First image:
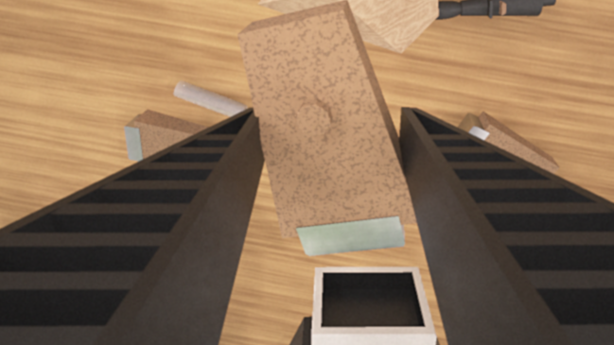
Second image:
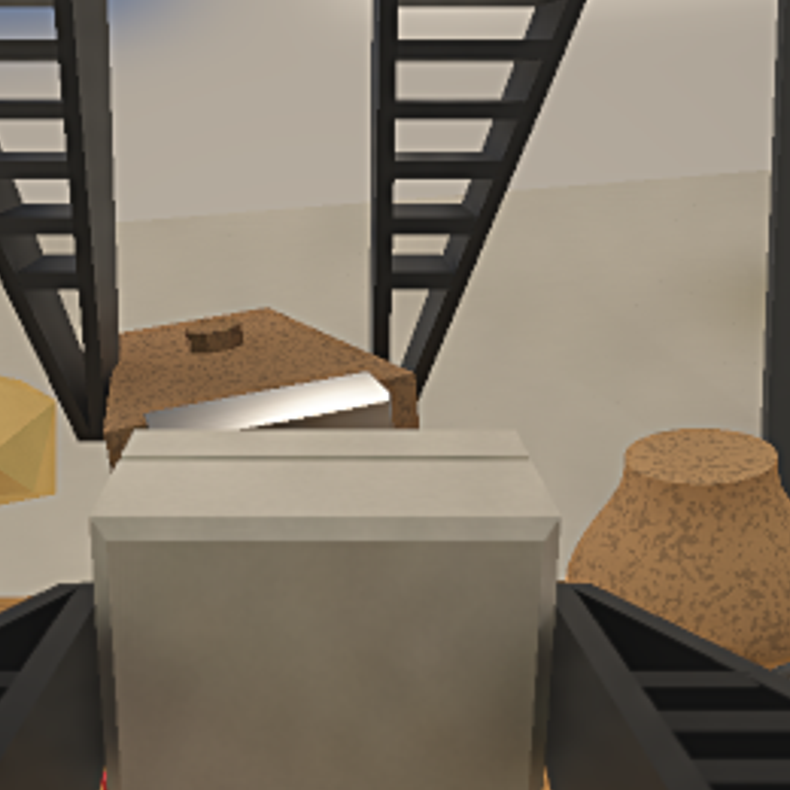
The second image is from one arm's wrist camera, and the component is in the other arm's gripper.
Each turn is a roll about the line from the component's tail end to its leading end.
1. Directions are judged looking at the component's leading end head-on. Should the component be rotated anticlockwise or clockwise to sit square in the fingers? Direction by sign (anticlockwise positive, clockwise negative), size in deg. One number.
-6.6
